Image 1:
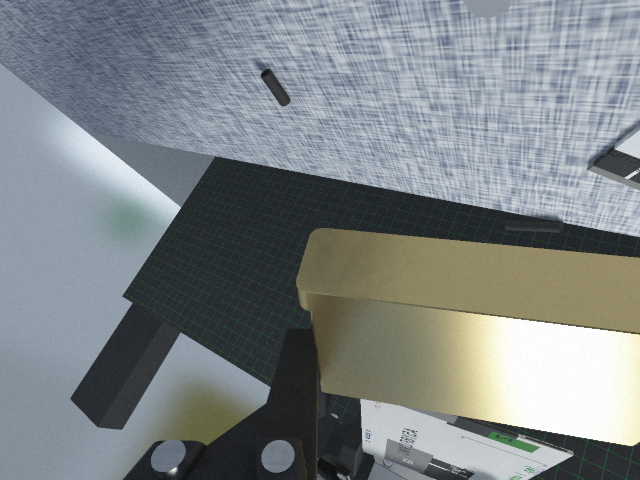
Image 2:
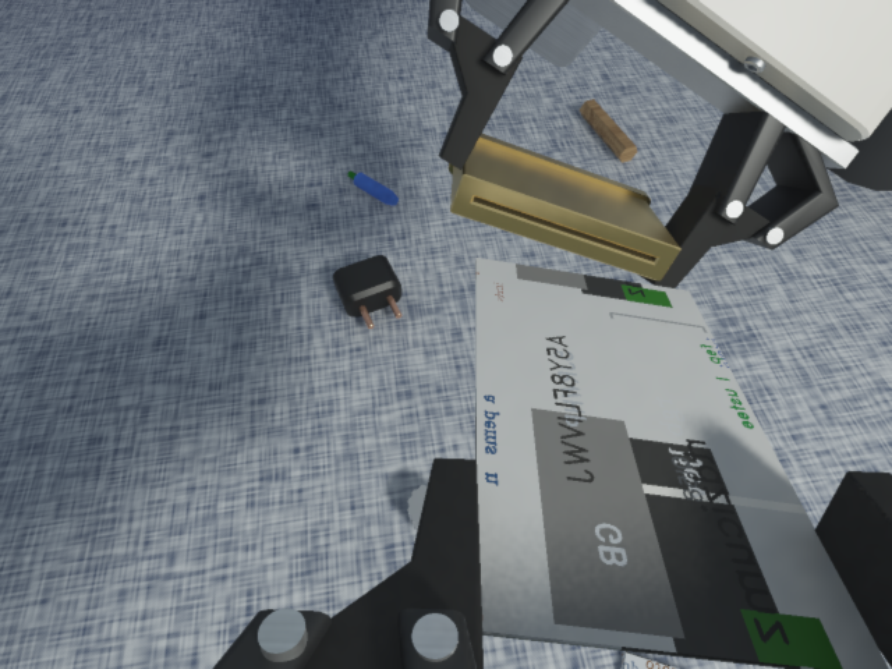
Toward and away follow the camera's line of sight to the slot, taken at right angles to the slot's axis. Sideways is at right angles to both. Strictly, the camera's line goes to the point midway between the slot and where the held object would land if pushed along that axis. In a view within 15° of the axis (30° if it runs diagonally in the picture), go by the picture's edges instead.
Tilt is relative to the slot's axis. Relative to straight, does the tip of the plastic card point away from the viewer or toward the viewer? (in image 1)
toward
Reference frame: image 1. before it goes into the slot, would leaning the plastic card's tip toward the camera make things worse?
yes
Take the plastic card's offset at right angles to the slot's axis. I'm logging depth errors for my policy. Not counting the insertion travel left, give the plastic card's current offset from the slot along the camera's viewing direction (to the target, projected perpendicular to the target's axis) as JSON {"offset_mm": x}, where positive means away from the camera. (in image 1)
{"offset_mm": 3.2}
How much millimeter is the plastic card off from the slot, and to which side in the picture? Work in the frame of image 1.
0.9 mm to the right
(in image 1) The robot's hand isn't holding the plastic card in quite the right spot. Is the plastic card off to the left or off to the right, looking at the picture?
It's off to the right.
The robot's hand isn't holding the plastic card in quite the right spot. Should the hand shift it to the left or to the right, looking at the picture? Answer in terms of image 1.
It should shift it to the left.
